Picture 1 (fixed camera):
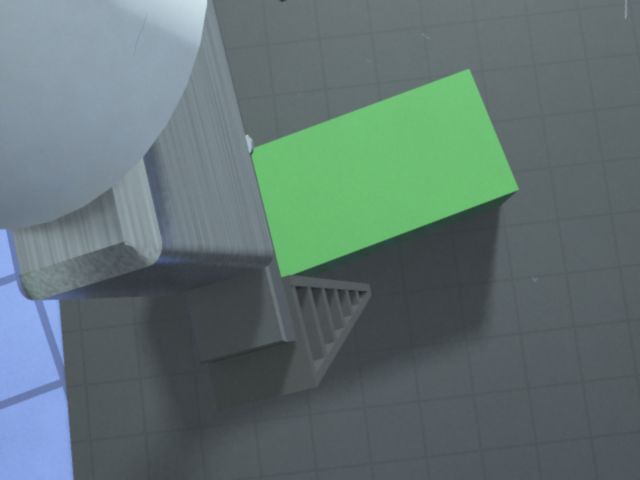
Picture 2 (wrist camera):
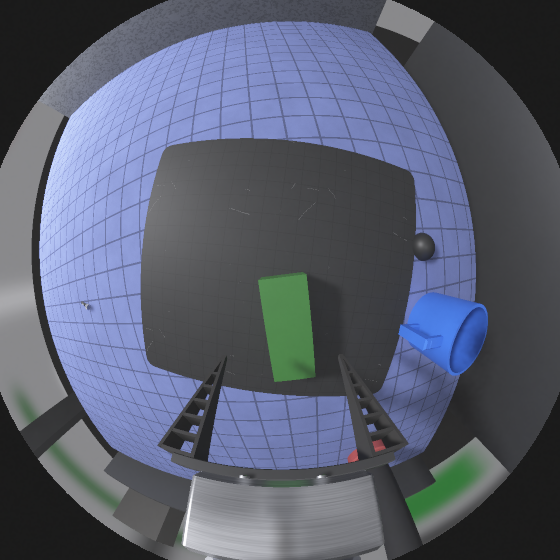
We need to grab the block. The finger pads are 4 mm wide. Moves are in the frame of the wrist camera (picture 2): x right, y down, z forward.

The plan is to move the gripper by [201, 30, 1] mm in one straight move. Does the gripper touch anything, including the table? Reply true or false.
true

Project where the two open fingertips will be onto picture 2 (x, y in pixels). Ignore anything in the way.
[436, 365] and [475, 349]

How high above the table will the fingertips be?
71 mm
